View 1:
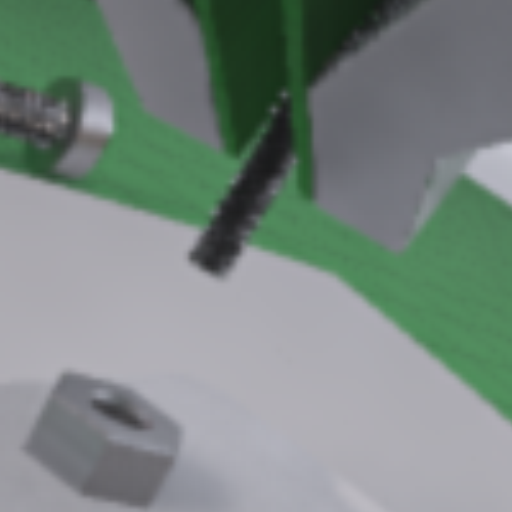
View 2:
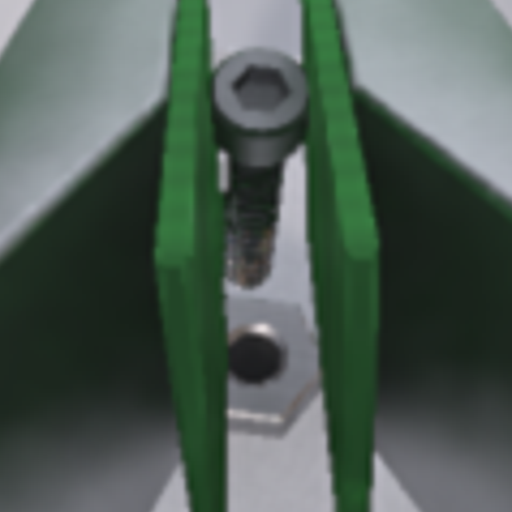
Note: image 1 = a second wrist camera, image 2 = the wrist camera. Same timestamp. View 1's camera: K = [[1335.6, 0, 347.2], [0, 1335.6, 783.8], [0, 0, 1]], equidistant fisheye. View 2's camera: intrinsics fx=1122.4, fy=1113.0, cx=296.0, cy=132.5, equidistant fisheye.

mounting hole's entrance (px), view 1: (120, 409)
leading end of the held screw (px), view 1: (206, 267)
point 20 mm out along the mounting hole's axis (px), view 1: (232, 202)
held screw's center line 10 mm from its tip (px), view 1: (268, 166)
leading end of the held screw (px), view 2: (247, 268)
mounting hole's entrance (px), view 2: (253, 355)
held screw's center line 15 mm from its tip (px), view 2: (253, 188)
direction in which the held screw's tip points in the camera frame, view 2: [-0.07, 0.48, 0.88]
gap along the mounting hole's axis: 13.7 mm
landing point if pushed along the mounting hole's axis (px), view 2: (251, 328)
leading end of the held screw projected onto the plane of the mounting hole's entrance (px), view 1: (132, 404)
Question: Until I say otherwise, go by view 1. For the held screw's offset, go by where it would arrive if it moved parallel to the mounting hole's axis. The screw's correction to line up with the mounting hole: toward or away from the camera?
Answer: Toward
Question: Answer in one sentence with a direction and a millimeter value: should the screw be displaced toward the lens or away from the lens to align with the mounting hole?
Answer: It should be displaced 2.6 mm toward the lens.
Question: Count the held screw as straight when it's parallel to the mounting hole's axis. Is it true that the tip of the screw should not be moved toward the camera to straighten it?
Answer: No
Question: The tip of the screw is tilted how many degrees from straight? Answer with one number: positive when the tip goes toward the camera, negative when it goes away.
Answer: -3°
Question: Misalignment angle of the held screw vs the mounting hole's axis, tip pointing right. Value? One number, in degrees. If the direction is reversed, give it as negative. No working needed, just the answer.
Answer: -2
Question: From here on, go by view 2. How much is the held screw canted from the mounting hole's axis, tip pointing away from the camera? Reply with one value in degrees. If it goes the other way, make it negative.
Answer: 3
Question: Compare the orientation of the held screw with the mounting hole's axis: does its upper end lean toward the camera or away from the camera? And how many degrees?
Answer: 3 deg toward
